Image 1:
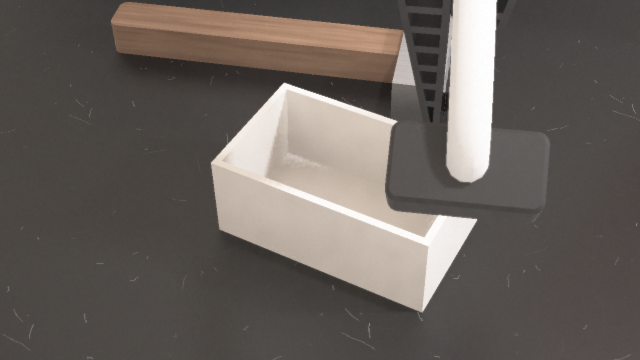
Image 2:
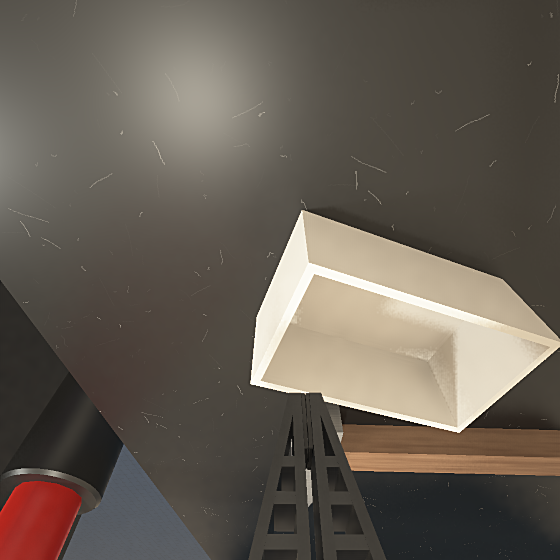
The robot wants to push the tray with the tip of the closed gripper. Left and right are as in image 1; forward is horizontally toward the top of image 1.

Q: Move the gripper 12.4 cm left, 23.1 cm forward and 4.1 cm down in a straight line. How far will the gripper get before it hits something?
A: All the way
